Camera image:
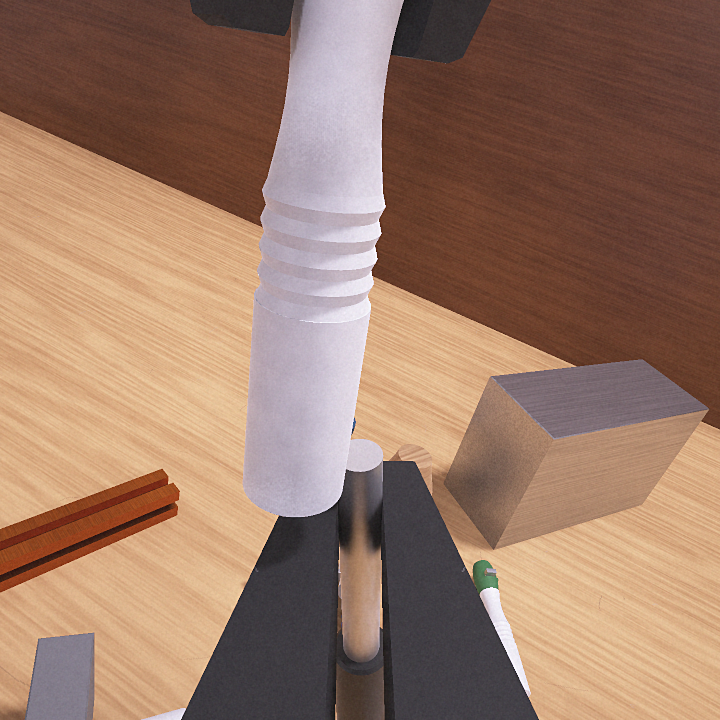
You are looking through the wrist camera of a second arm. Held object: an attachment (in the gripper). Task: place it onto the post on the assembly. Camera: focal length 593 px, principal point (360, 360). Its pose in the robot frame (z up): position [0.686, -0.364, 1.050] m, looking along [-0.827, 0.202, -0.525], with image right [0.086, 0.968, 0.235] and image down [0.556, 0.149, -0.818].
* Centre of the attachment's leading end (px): (293, 484)
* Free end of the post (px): (359, 454)
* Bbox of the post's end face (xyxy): [335, 438, 383, 471]
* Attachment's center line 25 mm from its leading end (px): (313, 296)
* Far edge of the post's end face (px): (357, 438)
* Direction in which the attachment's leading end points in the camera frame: [-0.14, 0.88, 0.45]
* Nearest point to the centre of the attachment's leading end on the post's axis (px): (359, 441)
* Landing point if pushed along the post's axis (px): (294, 498)

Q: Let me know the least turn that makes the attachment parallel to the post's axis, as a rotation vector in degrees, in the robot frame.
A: [9, 6, 2]

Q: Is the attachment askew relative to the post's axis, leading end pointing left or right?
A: Left

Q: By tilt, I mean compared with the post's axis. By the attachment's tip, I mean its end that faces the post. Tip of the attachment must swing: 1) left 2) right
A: 2

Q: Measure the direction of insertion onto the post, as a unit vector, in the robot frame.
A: [0.00, 0.24, -0.97]

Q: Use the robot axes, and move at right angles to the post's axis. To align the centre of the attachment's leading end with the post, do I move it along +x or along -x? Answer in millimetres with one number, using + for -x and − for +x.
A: 7.1

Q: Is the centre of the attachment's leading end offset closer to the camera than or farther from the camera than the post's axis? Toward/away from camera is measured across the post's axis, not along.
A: Closer

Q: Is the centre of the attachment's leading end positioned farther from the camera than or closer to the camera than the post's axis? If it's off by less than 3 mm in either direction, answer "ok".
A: Closer

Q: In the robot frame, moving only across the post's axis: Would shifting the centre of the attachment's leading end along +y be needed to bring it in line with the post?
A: Yes

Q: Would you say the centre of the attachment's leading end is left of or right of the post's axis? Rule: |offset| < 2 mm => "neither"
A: Left

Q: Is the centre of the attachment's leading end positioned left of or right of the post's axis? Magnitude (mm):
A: 8.8 mm left

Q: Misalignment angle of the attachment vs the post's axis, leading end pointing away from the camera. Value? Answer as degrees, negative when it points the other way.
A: -6.5
